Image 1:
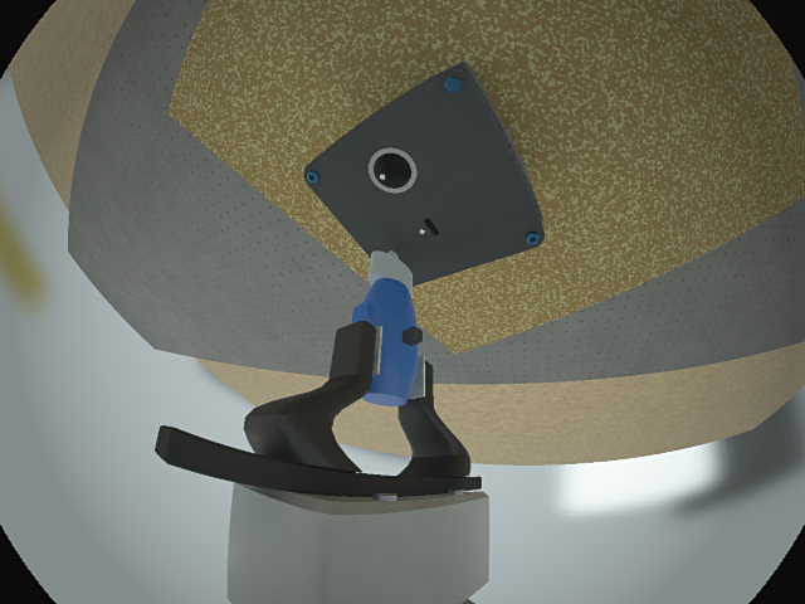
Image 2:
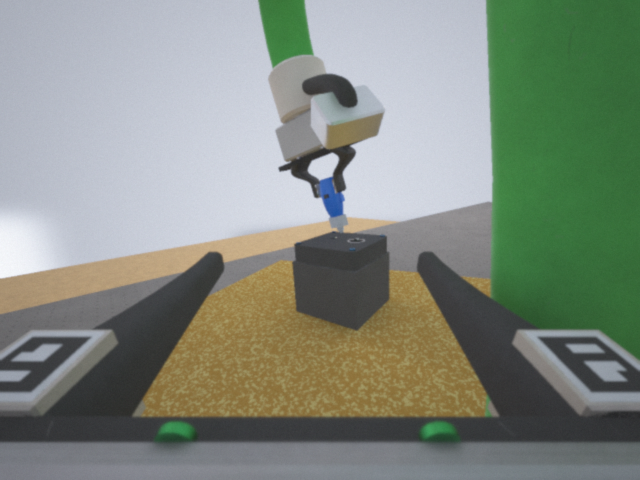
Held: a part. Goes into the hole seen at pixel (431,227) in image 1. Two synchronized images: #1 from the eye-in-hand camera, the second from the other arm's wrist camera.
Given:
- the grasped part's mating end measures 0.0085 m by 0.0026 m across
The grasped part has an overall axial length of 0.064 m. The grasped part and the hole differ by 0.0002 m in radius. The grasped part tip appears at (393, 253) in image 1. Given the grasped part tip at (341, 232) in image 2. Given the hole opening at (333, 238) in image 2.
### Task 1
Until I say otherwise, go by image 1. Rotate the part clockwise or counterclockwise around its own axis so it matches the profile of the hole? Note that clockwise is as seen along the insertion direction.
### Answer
Clockwise
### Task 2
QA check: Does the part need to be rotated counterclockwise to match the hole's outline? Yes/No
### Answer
No
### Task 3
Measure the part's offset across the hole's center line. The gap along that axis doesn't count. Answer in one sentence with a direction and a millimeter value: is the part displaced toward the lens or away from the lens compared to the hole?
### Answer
It is displaced 18.2 mm away from the lens.
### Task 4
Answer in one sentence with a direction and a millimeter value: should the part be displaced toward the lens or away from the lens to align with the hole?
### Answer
It should be displaced 18.2 mm toward the lens.
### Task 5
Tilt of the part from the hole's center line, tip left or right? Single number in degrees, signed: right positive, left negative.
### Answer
-13
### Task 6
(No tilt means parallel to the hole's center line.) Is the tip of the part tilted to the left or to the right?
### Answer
The tip is tilted to the left.
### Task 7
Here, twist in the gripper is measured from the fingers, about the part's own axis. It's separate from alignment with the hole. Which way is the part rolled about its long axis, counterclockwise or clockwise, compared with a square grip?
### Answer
Counterclockwise
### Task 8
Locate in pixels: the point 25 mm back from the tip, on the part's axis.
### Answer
(390, 299)
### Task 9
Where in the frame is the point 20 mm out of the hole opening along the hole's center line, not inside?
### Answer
(422, 257)
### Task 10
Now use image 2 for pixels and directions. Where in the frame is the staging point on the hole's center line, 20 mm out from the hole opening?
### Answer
(333, 220)
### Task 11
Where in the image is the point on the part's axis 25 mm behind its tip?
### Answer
(335, 212)
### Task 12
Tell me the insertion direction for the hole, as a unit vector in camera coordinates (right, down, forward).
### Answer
[0.05, 0.97, 0.22]
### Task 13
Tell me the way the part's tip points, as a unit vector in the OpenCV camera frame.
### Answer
[0.28, 0.94, 0.19]
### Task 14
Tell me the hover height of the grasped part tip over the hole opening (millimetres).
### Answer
2.4
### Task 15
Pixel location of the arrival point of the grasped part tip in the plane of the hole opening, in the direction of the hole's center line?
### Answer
(341, 234)
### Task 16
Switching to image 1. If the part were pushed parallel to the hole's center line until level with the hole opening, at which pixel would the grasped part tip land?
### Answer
(394, 250)
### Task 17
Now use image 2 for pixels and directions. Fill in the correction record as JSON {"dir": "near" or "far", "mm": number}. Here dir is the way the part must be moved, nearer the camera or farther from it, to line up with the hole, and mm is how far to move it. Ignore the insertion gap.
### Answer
{"dir": "near", "mm": 19.3}
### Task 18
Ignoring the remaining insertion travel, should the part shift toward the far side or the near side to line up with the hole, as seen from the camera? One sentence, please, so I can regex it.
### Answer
It should shift toward the near side.
